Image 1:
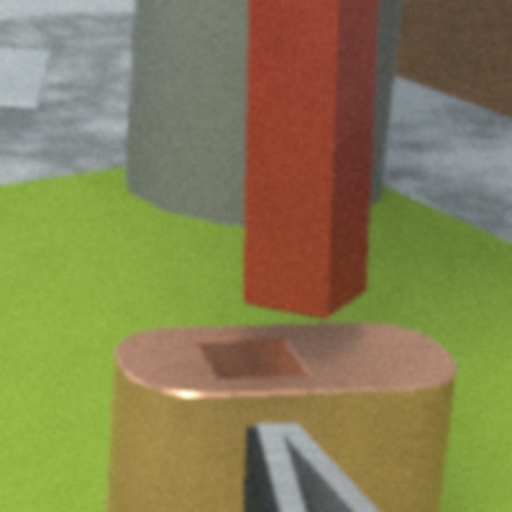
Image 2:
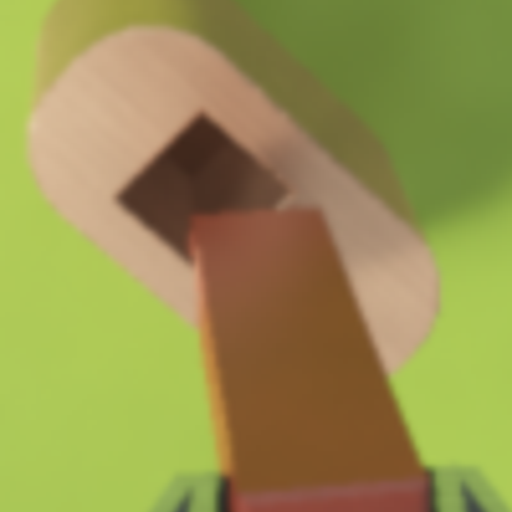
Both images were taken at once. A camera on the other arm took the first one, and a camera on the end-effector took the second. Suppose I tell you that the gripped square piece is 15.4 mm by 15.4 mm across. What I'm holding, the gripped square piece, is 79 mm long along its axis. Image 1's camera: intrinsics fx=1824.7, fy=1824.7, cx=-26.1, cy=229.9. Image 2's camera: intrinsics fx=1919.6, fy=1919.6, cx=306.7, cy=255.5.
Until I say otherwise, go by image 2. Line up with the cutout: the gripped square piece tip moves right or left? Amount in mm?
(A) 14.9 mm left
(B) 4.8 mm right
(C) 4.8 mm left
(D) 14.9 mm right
C
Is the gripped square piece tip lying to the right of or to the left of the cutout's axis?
right
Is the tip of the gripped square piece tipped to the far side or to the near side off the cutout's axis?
far side
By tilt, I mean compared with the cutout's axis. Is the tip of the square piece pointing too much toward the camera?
No
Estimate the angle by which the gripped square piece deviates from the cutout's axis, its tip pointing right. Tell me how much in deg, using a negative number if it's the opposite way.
-0.7
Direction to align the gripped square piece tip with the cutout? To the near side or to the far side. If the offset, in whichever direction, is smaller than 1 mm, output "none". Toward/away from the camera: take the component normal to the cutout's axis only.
near side
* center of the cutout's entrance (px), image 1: (251, 357)
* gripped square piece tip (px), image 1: (304, 299)
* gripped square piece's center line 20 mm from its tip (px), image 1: (308, 185)
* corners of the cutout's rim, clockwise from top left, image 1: (195, 340), (283, 337), (310, 375), (218, 378)
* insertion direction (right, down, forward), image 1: [-0.02, 0.94, 0.34]
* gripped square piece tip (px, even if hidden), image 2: (259, 271)
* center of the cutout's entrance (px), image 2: (204, 195)
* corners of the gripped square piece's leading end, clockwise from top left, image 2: (196, 219), (314, 210), (320, 321), (203, 331)
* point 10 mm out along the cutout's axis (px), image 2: (209, 224)
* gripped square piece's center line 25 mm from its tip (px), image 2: (278, 344)
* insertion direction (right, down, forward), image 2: [-0.10, -0.37, 0.92]
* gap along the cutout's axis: 10.4 mm
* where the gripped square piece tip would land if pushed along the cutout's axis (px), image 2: (252, 239)
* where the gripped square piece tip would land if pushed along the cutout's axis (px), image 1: (299, 356)
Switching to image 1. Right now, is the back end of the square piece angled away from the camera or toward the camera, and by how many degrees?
Away from the camera, 1.8 degrees
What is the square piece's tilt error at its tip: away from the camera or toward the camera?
The tip is off by 1.8° toward the camera.
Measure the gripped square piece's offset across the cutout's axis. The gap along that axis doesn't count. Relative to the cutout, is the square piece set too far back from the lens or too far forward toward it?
Too far back from the lens, 2.5 mm.
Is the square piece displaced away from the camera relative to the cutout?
Yes
